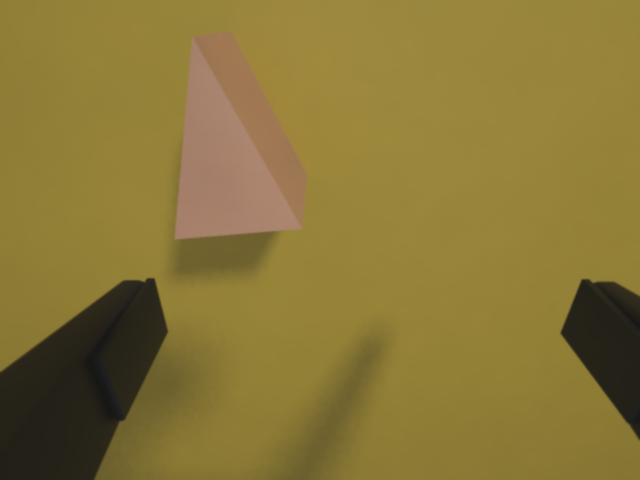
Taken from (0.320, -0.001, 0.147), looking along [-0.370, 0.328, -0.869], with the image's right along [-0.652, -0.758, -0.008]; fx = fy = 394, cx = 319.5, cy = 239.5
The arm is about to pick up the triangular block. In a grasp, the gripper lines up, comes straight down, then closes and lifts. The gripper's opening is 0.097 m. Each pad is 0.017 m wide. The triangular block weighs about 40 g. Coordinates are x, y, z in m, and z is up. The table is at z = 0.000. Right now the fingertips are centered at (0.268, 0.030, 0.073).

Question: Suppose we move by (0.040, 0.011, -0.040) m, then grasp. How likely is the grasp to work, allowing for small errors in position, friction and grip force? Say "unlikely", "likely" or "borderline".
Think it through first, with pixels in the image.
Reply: Open fingertips: (80, 158) and (404, 158)
Their height above the table: 0.033 m
Way in: clear.
The fingers overlap it by 0.011 m from their tips.
Width at the pads: 0.029 m
Once gripped, the pads press on it about 20° from head-on.
Weight: about 40 g
Center of mass: (239, 154), 0.002 m horizontally from the middle of where it's gripped
The pads can hold that.
Answer: likely
